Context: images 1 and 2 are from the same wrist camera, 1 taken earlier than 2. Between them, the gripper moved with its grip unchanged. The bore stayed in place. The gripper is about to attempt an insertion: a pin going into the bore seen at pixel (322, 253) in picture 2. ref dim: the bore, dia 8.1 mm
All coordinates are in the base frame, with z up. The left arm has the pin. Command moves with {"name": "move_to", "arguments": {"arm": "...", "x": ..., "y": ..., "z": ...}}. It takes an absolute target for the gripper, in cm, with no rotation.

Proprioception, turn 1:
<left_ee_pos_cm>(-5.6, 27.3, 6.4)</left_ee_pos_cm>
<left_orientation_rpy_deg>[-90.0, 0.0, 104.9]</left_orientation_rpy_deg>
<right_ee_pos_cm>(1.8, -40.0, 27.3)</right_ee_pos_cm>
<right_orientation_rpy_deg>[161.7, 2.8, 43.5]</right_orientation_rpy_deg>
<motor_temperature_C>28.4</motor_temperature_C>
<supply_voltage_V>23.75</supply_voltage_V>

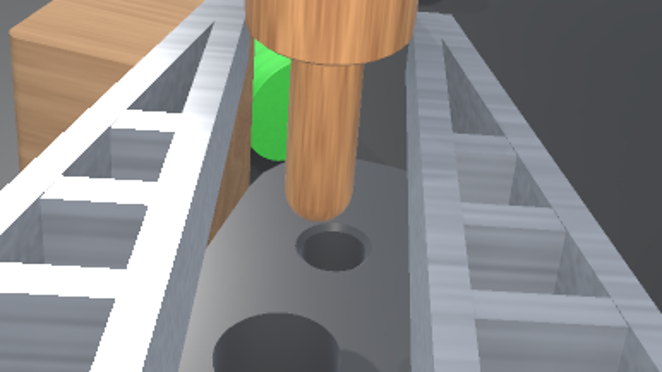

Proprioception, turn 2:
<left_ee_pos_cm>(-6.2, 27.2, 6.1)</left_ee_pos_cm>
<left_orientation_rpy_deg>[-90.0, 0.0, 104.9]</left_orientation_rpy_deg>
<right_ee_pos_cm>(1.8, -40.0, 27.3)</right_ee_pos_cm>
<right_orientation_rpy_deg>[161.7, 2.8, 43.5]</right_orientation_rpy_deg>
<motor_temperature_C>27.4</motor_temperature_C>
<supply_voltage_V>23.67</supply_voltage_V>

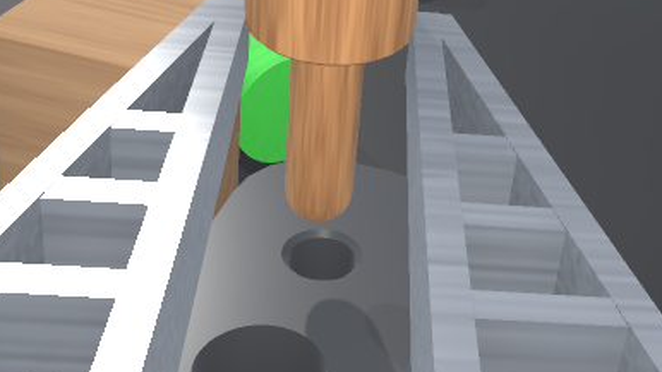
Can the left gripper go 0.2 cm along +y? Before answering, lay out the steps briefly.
Now at (-6.2, 27.2, 6.1)
Move by (0.0, 0.2, 0.0)
x: -6.2 + 0.0 = -6.2
y: 27.2 + 0.2 = 27.4
z: 6.1 + 0.0 = 6.1
Answer: {"name": "move_to", "arguments": {"arm": "left", "x": -6.2, "y": 27.4, "z": 6.1}}
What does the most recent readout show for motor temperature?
27.4 C
